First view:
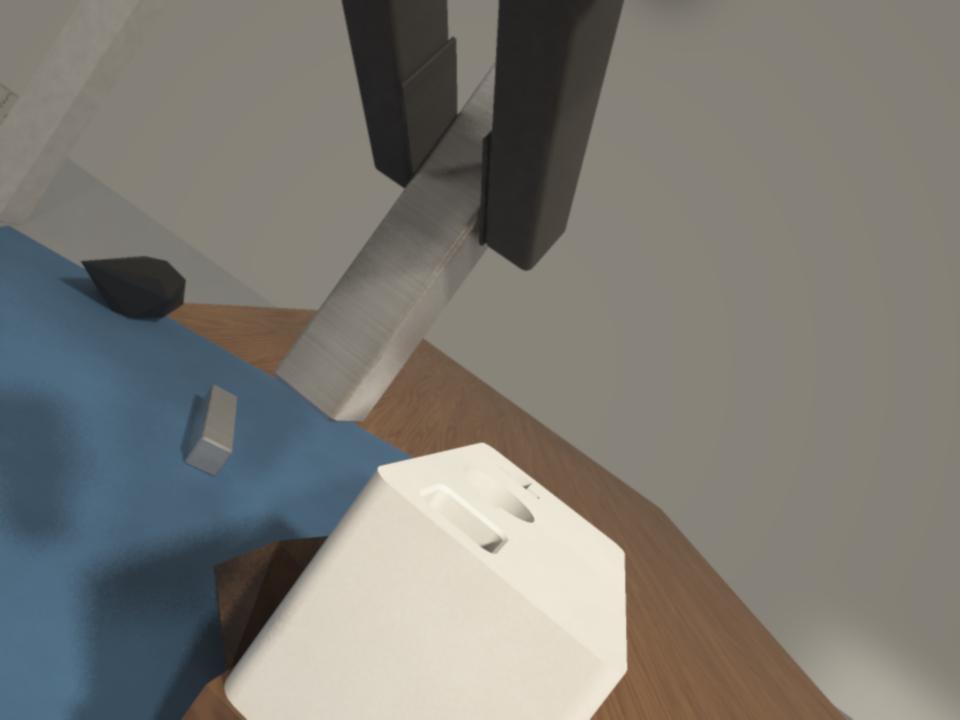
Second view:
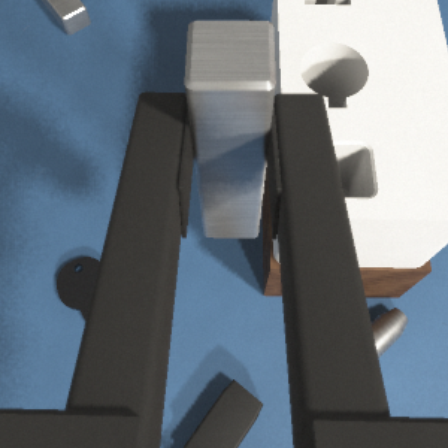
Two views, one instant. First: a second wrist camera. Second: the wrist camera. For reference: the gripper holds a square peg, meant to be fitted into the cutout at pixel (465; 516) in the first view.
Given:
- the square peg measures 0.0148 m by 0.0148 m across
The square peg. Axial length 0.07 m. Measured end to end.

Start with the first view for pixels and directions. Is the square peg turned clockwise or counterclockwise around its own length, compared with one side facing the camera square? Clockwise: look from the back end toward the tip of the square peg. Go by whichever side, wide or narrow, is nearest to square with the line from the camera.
Clockwise
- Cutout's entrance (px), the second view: (343, 169)
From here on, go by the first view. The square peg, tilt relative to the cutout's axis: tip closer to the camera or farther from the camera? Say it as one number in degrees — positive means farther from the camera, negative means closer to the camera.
-2
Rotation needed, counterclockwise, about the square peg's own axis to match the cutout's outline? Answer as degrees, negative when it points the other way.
0
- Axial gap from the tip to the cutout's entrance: 3.6 mm
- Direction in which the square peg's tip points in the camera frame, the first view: [-0.59, 0.81, 0.03]
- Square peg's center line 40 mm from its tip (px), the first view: (444, 224)
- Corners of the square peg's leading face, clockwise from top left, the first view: (275, 378), (308, 383), (356, 422), (328, 421)
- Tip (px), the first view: (317, 401)
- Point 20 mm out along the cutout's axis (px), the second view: (357, 137)
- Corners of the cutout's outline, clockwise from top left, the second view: (313, 143), (369, 143), (376, 196), (316, 195)
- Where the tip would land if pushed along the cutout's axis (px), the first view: (306, 416)
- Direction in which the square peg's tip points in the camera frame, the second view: [0.02, 0.51, 0.86]
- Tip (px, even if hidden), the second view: (231, 213)
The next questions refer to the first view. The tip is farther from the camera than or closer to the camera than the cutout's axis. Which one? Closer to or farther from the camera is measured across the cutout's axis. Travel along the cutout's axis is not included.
Closer
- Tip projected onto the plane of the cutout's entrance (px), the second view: (231, 217)
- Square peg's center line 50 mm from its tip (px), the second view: (230, 116)
